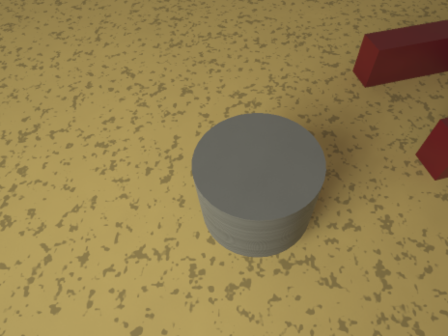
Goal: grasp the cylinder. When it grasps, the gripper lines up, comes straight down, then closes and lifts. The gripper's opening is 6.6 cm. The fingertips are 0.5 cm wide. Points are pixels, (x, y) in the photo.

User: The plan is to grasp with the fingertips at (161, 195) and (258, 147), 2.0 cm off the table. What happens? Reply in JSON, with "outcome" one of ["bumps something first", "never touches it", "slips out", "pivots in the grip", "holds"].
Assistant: {"outcome": "bumps something first"}
